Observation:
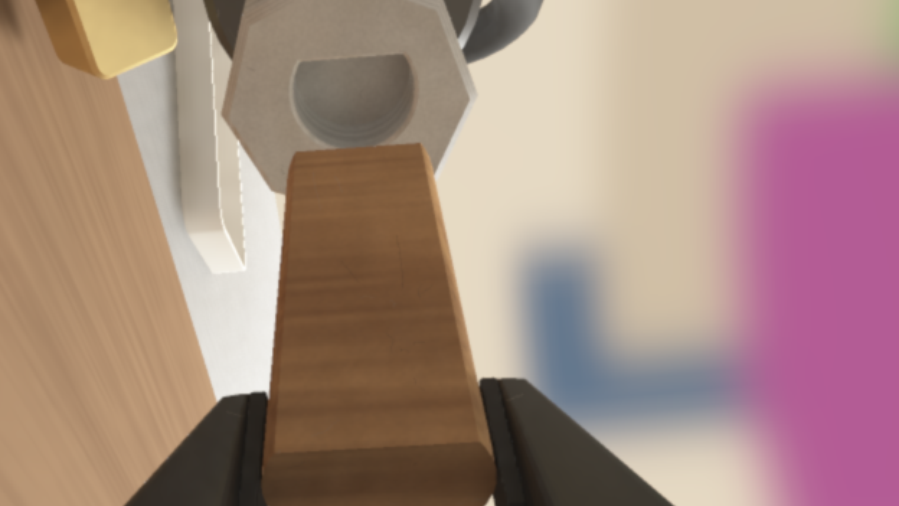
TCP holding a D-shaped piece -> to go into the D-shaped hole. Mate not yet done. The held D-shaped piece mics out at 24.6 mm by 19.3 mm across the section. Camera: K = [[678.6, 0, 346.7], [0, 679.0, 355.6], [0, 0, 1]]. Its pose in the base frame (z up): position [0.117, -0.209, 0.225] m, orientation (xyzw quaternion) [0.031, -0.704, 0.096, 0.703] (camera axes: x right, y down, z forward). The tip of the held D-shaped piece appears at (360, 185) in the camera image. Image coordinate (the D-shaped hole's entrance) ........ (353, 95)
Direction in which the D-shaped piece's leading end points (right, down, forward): [-0.02, -0.71, 0.71]

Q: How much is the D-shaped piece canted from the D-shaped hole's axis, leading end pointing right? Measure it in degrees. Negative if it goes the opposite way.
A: 0

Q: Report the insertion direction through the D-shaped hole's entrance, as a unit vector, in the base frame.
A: [-0.57, -0.82, 0.05]
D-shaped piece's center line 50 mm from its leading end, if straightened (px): (375, 413)
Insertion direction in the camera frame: [-0.02, -0.71, 0.71]
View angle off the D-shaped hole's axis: 24 deg

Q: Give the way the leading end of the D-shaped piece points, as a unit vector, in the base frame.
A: [-0.57, -0.82, 0.05]

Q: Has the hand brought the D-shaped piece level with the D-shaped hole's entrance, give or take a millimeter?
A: No
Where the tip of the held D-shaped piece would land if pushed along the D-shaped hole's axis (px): (354, 95)
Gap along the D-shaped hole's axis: 34.9 mm
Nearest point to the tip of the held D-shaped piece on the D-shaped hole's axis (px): (359, 185)
